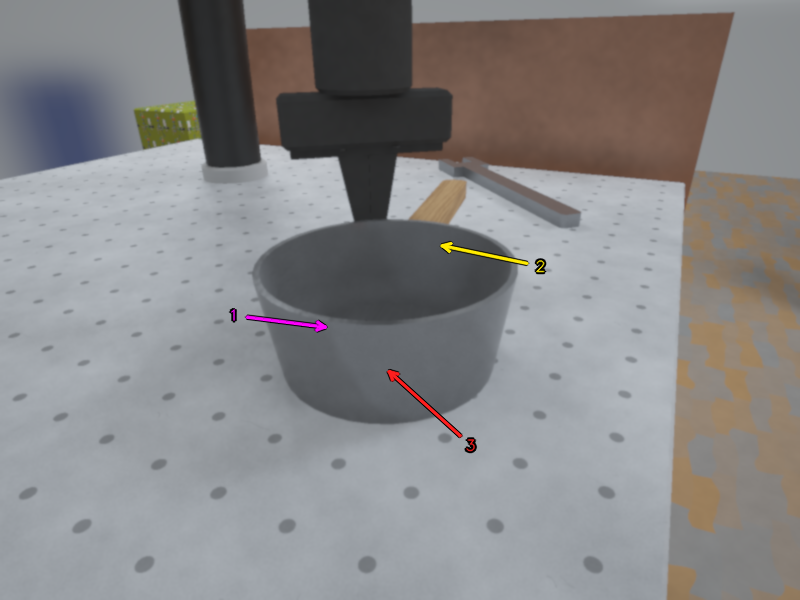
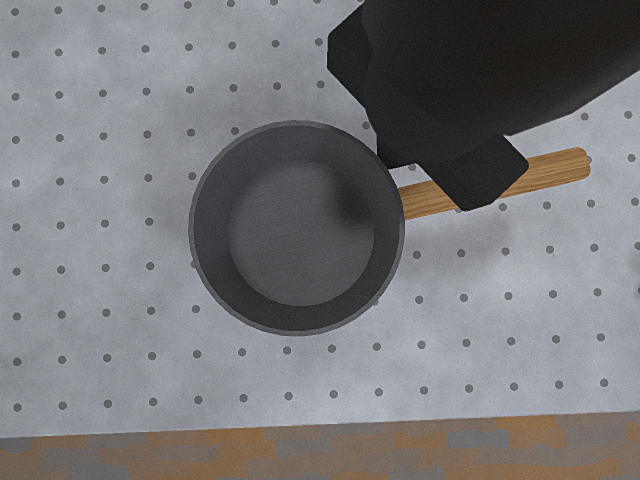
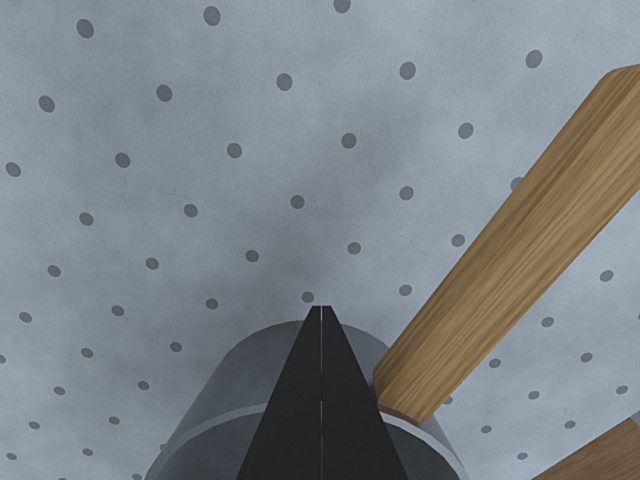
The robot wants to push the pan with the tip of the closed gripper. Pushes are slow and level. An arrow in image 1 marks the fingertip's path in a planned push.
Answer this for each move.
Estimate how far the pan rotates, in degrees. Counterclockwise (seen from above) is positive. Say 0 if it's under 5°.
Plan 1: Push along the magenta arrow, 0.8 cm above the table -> 0
